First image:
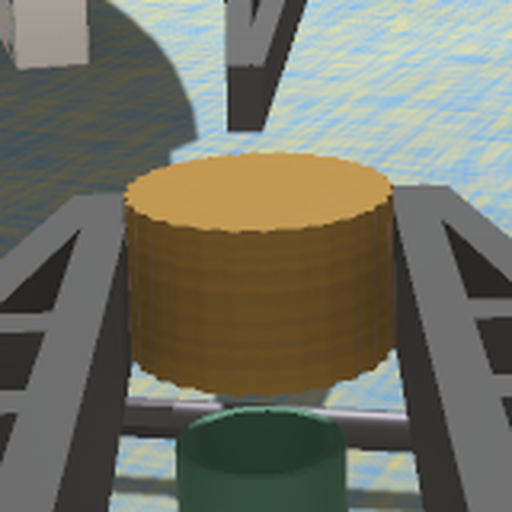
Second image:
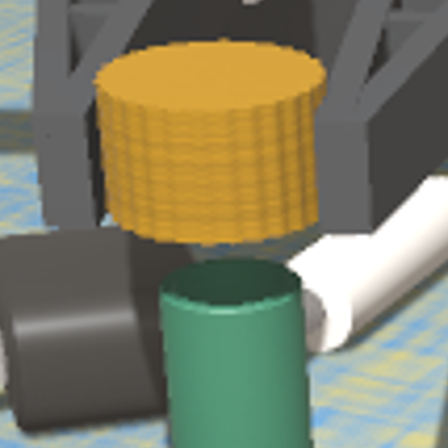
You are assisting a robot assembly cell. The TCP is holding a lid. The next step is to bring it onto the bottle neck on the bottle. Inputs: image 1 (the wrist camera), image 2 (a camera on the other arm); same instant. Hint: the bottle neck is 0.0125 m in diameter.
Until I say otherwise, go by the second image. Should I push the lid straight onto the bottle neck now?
Yes. It's lined up and straight, so push it straight on.
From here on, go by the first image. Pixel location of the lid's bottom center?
(262, 343)
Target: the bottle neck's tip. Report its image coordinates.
(261, 439)
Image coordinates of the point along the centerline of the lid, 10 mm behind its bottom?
(259, 210)
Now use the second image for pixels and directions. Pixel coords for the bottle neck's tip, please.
(231, 282)
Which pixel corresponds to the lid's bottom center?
(221, 203)
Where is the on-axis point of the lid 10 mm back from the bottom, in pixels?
(212, 92)
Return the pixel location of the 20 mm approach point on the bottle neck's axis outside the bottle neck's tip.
(213, 62)
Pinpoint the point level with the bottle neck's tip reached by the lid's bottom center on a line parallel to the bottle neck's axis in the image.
(227, 282)
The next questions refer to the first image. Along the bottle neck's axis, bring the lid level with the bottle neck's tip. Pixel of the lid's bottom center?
(265, 438)
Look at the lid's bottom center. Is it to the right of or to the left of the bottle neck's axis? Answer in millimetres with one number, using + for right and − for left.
0.3
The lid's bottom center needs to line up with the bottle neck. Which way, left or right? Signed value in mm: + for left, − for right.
0.3
